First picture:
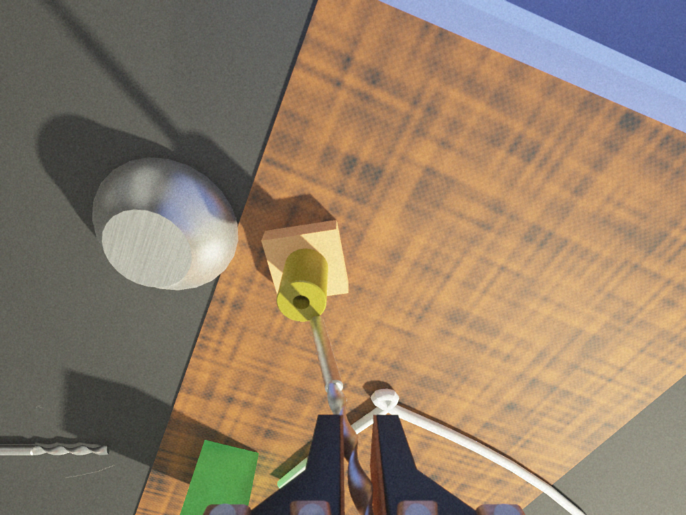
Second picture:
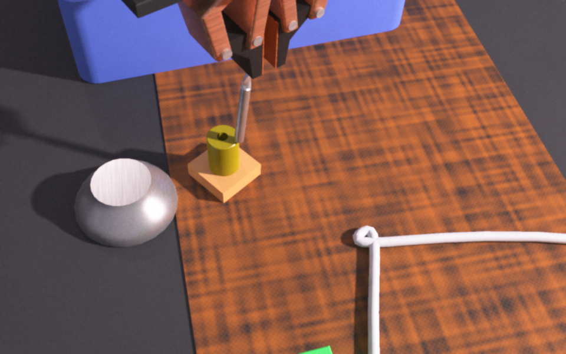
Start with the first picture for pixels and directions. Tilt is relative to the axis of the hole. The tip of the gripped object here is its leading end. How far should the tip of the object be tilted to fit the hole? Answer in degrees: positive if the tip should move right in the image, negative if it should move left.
+10.9°
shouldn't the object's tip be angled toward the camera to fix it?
yes
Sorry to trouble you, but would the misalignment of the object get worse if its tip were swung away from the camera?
Yes
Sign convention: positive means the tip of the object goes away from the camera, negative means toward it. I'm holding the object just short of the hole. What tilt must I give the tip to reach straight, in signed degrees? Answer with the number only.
-6.2
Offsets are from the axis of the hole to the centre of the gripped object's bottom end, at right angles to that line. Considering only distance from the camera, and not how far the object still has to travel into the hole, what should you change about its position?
Move it closer to the camera
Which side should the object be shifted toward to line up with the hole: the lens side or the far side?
the lens side
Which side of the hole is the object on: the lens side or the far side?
the far side
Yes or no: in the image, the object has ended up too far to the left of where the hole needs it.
No
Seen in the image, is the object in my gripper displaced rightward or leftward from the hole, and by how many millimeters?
Rightward, 5.8 mm
